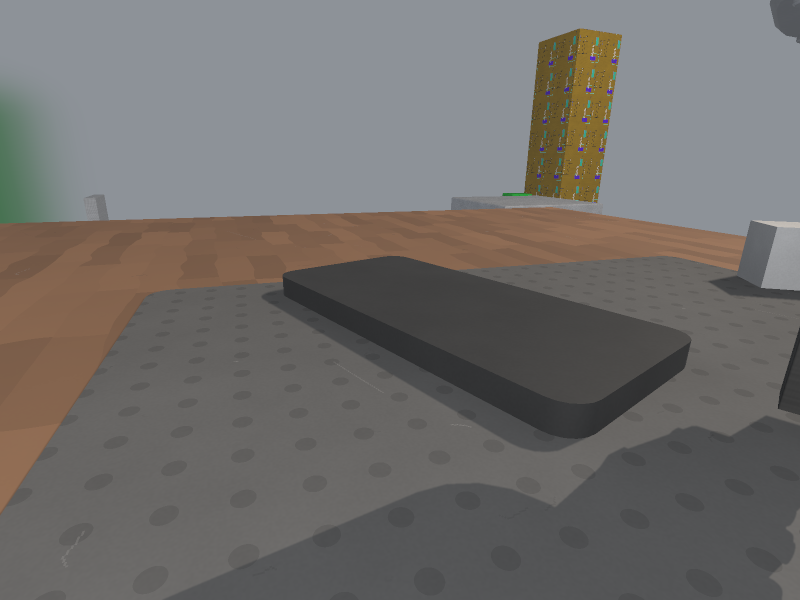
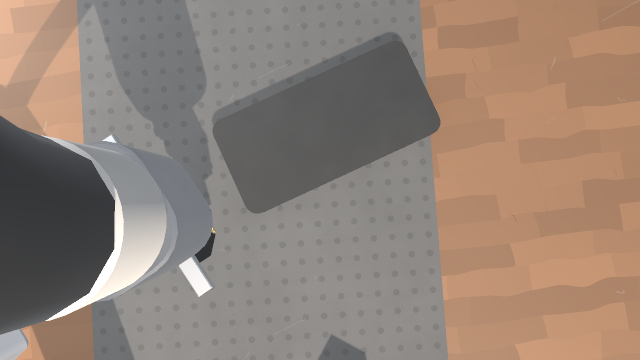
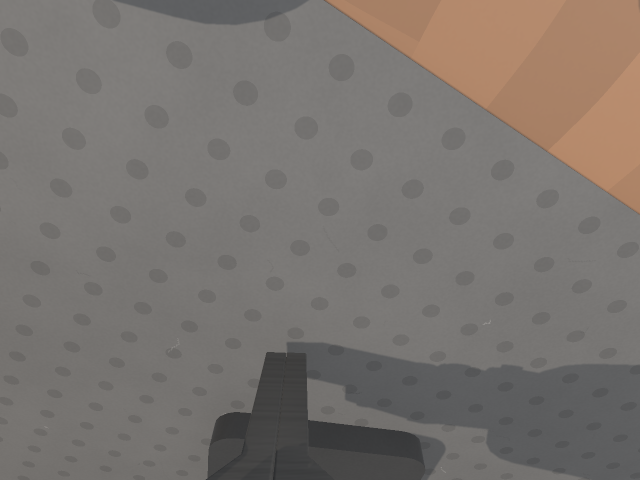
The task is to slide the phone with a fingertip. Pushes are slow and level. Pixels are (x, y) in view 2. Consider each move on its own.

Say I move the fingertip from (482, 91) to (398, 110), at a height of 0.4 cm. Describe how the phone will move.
It slides along with almost no turn.

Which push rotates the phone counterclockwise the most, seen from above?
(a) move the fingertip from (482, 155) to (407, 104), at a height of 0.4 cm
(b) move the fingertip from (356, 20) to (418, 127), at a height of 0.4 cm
(a)

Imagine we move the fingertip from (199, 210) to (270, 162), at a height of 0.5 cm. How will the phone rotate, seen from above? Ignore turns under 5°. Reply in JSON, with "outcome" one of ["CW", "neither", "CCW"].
{"outcome": "neither"}

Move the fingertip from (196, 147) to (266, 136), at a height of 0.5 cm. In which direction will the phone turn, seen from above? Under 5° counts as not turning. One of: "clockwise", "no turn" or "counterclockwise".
no turn

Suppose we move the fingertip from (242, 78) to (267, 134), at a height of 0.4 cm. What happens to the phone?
It slides, and turns counterclockwise by about 15° (seen from above).

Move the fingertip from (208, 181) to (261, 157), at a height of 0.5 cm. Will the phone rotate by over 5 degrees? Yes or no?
No
